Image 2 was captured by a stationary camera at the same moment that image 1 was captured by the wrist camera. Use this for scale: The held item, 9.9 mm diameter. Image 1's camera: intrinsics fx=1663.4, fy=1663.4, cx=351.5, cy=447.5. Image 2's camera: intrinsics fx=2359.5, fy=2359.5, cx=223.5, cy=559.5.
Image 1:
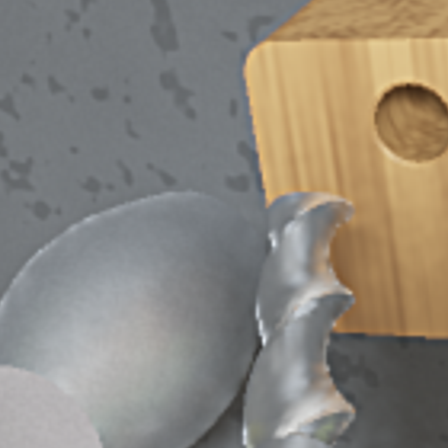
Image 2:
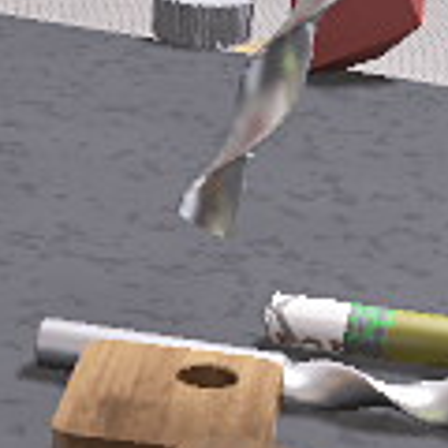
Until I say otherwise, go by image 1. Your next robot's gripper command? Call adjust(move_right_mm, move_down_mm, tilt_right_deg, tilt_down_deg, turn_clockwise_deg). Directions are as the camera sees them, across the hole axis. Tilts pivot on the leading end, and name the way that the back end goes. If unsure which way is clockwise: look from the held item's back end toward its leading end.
adjust(3.0, -0.1, -21, 5, 0)
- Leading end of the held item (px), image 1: [311, 209]
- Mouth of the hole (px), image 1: [412, 125]
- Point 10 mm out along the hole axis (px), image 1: [385, 155]
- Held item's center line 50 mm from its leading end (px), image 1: [299, 413]
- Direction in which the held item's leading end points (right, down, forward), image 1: [0.00, -0.49, 0.87]
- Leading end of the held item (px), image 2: [201, 222]
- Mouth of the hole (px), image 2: [206, 375]
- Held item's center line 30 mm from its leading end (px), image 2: [281, 62]
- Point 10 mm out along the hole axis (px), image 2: [211, 320]
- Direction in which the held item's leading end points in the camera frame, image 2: [-0.43, 0.80, 0.42]
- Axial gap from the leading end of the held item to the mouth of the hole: 26.9 mm
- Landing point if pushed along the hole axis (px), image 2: [189, 372]
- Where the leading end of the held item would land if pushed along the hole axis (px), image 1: [389, 122]
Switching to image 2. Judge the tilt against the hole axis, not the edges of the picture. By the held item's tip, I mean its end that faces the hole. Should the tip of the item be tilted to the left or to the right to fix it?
The tip should be tilted to the right.
